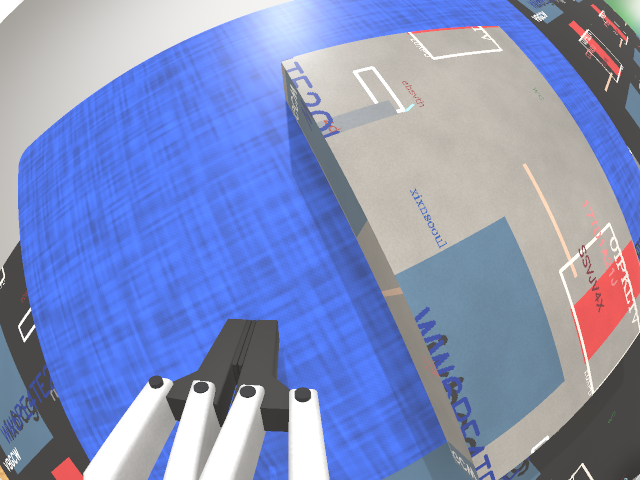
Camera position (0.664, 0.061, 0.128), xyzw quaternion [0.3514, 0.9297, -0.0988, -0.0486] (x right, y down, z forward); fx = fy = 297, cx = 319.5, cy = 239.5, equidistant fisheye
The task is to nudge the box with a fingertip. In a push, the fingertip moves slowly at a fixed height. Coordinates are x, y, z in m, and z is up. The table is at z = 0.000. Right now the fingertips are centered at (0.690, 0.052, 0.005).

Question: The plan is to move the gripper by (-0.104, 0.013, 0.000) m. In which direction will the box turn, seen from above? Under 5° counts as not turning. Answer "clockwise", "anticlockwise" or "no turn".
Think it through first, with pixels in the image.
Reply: The push goes from (253, 330) to (444, 198).
In the image, it goes mostly right.
The center of mass is at (513, 207). Projected to the push's height, it's at (502, 213).
The push's line passes above the center of mass.
Pushing right, above the center of mass, turns it clockwise.
Answer: clockwise

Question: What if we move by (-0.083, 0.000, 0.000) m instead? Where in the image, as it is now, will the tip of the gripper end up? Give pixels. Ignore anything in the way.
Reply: (396, 204)

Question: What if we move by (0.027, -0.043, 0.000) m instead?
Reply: (152, 290)

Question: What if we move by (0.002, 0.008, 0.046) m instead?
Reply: (233, 370)

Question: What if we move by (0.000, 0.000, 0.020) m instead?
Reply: (242, 335)

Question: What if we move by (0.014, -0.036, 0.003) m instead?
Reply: (177, 286)
